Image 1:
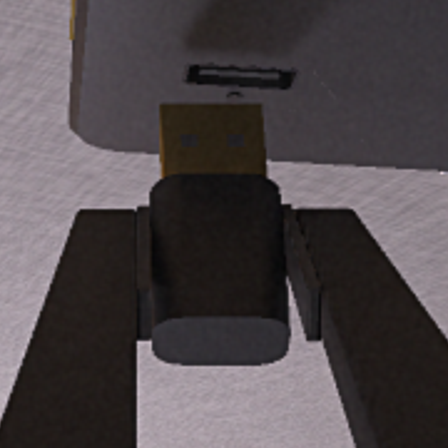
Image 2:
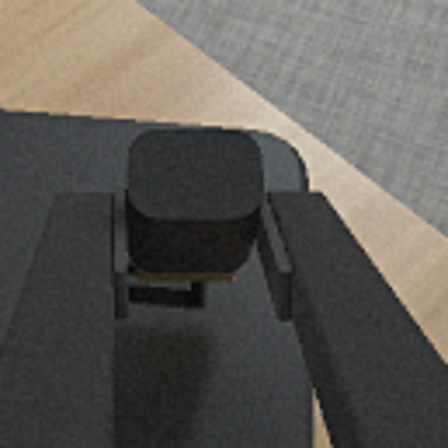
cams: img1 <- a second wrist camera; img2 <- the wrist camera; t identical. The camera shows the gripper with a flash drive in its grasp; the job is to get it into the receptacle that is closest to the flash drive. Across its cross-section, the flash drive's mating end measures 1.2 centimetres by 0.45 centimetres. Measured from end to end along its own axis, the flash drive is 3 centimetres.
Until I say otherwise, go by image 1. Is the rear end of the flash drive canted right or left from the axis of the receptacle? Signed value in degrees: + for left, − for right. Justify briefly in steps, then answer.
Leading end at (210, 113)
30 mm back along its center line: (220, 340)
If it were straight, that would be at (207, 366)
The difference has a component of 13.3 px right
At about 9.43 px/mm, that's 13.3 / 9.43 = 1.4 mm
Its rear end leans asin(1.4 / 30) = 3° that way, so its leading end points left
Answer: -3
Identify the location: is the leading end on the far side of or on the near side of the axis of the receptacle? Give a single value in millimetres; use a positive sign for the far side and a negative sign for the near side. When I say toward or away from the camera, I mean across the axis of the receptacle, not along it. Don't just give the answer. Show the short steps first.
Image 1: leading end at (210, 113), receptacle at (240, 76)
Image 2: leading end at (184, 265), receptacle at (153, 284)
Let g be the gap along the axis, d the offset away from image 1's camera, and s the offset to the right in image 1
s ≈ -3.6 mm
In image 1 it looks 4.3 mm out along the axis: 0.91 g + 0.42 d = 4.3
In image 2 it looks 2.7 mm out along the axis: 0.53 g + 0.84 d - 0.12 s = 2.7
Solving: g = 4.9 mm, d = -0.4 mm
Answer: -0.4
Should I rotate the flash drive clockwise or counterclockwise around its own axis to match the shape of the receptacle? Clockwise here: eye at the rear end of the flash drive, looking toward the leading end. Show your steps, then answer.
Across its leading end, its midline runs from (159, 113) to (261, 113)
Matched to the receptacle, that would run from (159, 111) to (260, 115)
So it's rolled about 5° counterclockwise
Answer: clockwise
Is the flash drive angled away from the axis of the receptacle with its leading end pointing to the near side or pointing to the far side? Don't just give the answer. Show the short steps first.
If it were straight, the flash drive would be seen about 66° from end-on
It's seen about 52° from end-on
Its rear end leans 66 - 52 = 14° to the near side, so its leading end points to the far side
Answer: far side
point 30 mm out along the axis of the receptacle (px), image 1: (240, 323)
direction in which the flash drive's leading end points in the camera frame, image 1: [0.03, -0.76, 0.65]
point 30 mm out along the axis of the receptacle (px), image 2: (167, 139)
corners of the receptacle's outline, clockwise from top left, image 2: (105, 262), (204, 271), (202, 307), (102, 298)
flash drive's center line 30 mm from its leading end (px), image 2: (195, 173)
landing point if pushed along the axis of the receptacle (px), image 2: (181, 287)
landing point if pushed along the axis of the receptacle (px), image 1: (210, 75)
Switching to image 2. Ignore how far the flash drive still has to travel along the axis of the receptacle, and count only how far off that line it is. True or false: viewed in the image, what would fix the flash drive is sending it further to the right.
False
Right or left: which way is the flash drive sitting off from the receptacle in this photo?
right
